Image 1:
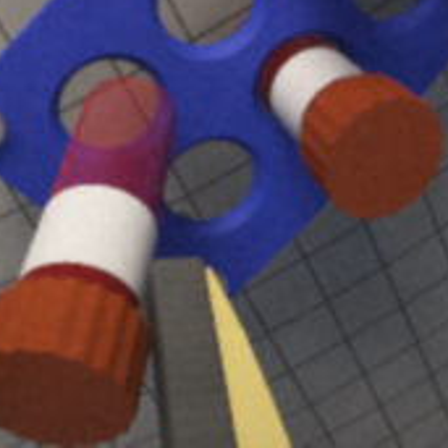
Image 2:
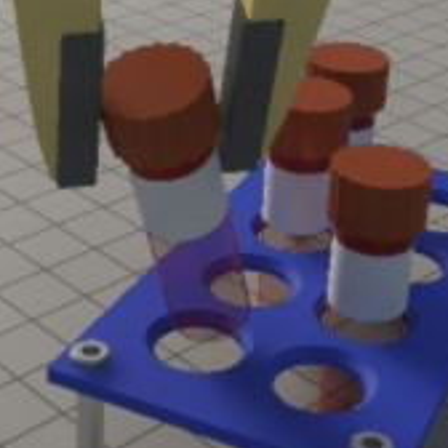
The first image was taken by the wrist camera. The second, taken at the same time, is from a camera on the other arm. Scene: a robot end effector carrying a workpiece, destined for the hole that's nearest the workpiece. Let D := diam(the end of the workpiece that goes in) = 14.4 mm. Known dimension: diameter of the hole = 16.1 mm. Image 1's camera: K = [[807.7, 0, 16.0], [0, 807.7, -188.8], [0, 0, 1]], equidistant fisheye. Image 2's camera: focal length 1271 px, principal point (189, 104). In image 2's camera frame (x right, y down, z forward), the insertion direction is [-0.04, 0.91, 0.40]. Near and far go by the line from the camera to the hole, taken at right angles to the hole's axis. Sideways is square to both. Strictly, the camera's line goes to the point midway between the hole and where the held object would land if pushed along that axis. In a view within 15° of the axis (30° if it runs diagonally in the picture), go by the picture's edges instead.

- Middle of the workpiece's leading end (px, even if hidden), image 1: (130, 111)
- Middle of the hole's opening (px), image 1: (111, 110)
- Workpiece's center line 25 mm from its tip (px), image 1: (102, 219)
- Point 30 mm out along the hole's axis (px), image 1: (140, 198)
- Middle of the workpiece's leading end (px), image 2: (211, 313)
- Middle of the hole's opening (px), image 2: (199, 339)
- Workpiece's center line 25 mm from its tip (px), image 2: (186, 216)
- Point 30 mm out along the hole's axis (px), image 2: (206, 189)
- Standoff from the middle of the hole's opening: 4.2 mm
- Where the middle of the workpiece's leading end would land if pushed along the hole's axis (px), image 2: (210, 333)
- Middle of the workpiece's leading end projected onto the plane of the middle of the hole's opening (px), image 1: (126, 102)

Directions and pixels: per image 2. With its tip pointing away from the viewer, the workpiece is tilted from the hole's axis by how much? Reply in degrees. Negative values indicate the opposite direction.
17

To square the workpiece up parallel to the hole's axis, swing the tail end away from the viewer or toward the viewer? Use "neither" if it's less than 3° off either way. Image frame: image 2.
Away

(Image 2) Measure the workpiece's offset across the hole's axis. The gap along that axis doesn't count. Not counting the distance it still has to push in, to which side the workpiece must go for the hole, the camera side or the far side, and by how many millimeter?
To the camera side, 2.0 mm.

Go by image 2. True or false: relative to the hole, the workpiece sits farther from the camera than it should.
True

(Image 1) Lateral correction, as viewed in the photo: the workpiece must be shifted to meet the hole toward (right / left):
Left

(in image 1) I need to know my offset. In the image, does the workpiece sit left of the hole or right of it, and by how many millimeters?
Right of it, 2.8 mm
